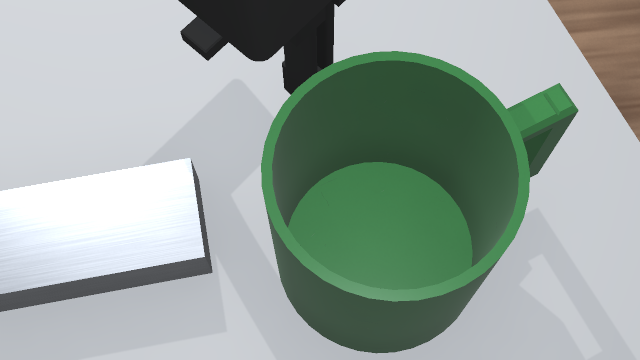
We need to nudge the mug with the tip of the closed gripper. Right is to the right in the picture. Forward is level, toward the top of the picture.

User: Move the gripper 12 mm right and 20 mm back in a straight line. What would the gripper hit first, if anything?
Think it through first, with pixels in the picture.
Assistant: Path of the gripper's tip: (310, 91) to (337, 134)
Height above the table: 9 mm to 9 mm
After 16 mm, a finger hits the mug at (319, 72).
Answer: The mug
